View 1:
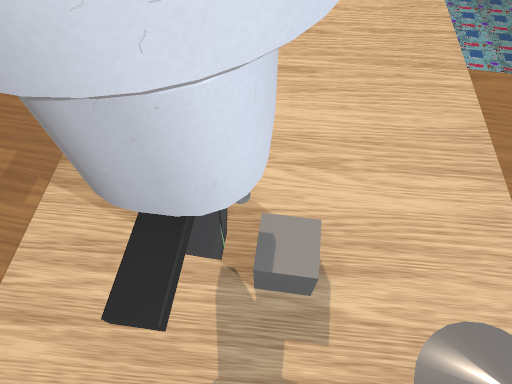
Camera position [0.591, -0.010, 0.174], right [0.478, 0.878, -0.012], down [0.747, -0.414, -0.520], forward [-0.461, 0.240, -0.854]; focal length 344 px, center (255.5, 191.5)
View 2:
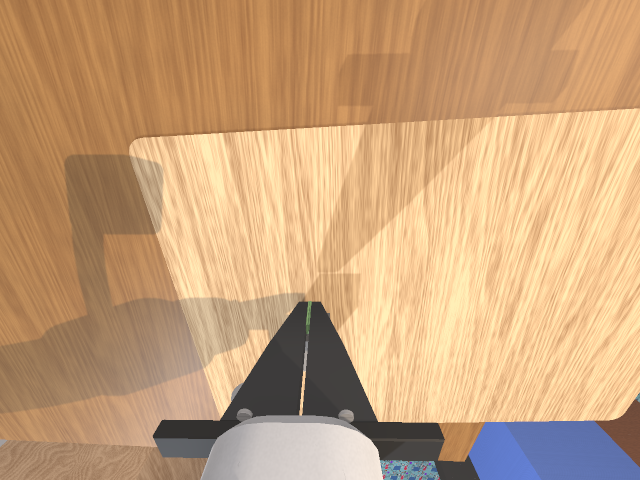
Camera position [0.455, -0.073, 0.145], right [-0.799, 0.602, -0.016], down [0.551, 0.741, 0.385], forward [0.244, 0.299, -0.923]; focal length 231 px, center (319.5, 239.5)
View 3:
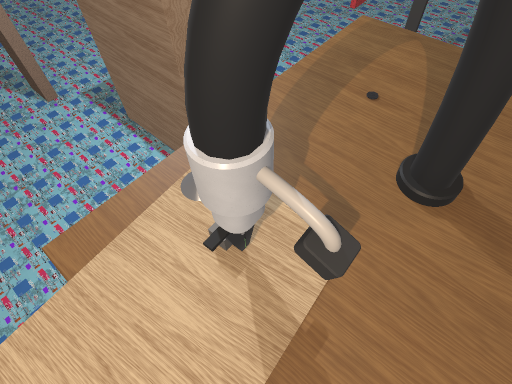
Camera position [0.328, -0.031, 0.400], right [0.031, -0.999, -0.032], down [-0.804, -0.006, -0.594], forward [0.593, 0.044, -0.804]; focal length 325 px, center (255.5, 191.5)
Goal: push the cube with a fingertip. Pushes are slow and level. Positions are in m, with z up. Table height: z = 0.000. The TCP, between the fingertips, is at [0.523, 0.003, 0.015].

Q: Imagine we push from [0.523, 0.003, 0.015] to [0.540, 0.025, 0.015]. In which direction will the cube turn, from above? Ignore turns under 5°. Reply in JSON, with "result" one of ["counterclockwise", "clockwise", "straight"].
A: {"result": "straight"}
